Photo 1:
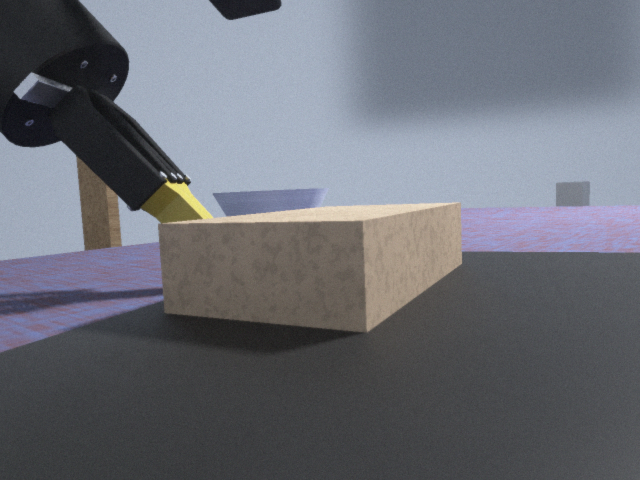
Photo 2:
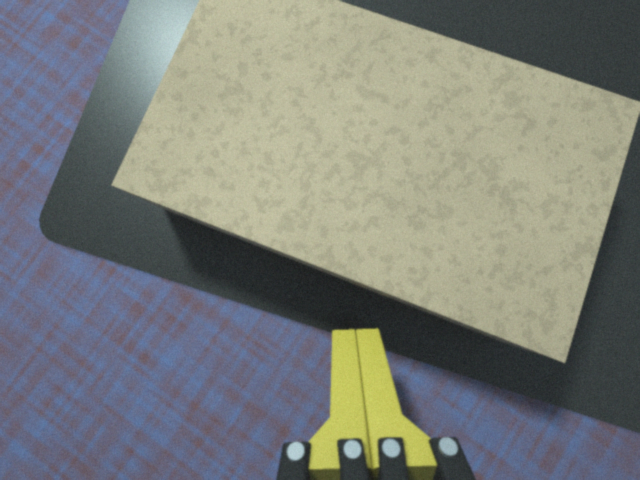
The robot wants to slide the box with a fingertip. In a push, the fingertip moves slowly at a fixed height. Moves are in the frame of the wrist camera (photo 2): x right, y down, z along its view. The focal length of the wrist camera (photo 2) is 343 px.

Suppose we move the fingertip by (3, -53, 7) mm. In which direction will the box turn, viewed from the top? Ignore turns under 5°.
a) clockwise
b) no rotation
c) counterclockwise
b
